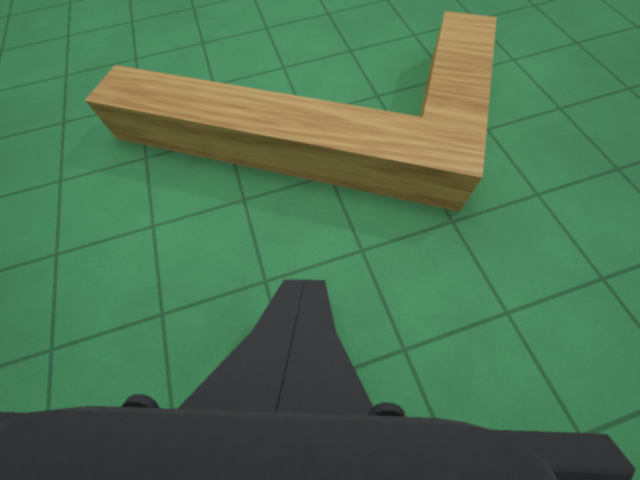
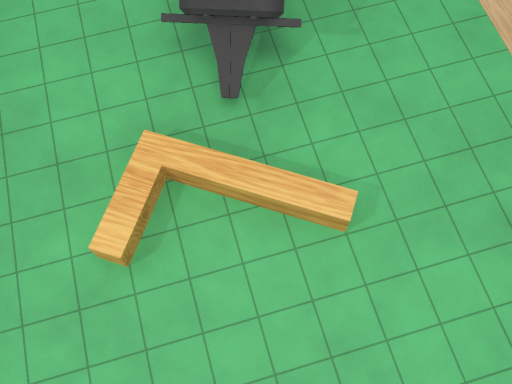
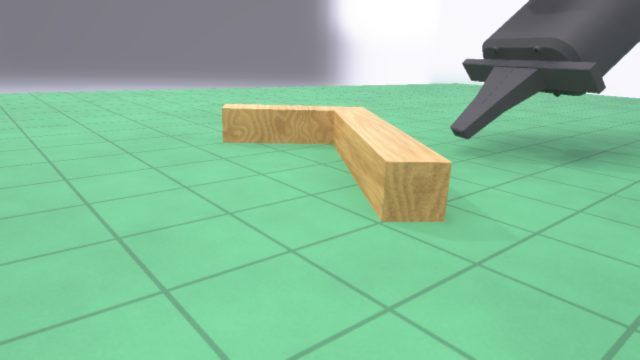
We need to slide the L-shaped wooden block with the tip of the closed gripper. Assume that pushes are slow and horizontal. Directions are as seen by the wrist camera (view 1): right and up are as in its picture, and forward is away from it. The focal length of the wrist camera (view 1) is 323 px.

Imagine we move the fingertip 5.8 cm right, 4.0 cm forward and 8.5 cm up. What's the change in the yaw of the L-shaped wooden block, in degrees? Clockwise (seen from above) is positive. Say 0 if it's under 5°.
-31
